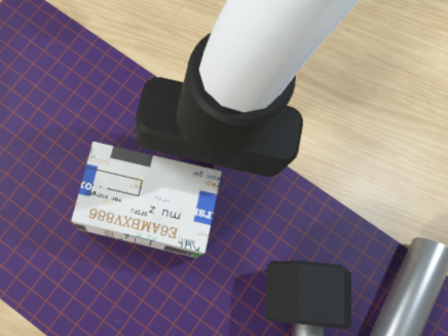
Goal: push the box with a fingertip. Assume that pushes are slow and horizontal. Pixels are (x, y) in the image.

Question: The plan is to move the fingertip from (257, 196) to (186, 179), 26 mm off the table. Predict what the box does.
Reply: It slides, and turns counterclockwise by about 15° (seen from above).
